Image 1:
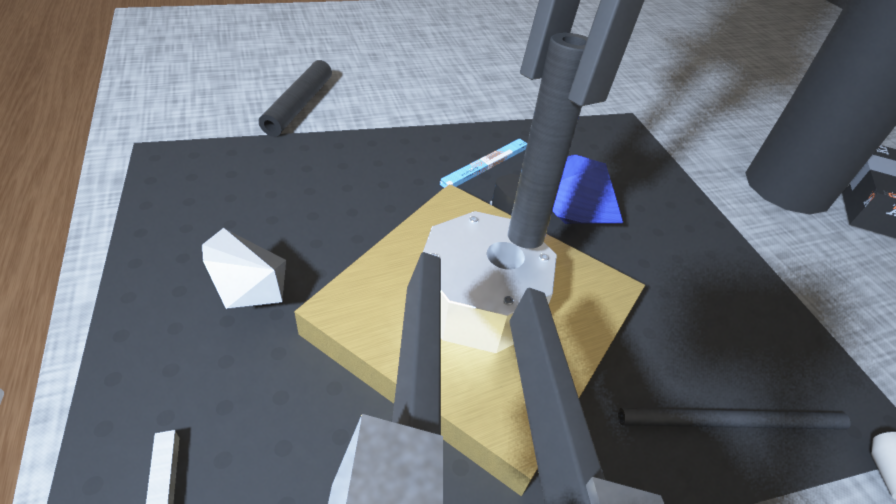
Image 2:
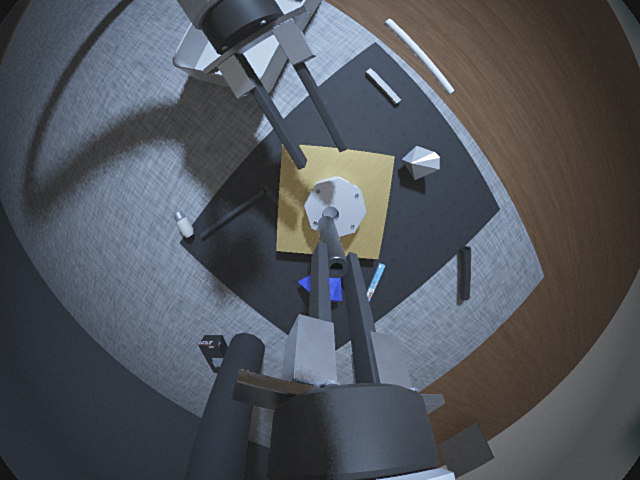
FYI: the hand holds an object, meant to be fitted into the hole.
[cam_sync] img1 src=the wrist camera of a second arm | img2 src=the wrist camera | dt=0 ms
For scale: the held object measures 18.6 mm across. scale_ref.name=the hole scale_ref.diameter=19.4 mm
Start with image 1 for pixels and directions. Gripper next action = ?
Tilt the object's tail end 5° to the near side, pivoting on its tip. Shift the object 7 mm left and 7 mm to the near side. Then slide it straight in.
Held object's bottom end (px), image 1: (525, 236)
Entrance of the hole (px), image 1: (505, 255)
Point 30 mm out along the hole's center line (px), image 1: (516, 210)
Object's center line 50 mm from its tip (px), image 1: (547, 148)
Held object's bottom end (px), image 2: (326, 224)
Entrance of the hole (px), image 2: (330, 214)
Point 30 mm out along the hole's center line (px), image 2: (332, 221)
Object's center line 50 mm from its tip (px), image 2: (330, 242)
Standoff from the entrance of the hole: 10 mm
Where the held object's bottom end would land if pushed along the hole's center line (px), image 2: (325, 221)
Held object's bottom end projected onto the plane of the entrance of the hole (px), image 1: (521, 250)

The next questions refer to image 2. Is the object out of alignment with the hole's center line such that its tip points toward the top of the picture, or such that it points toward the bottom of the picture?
Up

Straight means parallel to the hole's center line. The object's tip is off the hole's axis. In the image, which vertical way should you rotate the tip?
Down
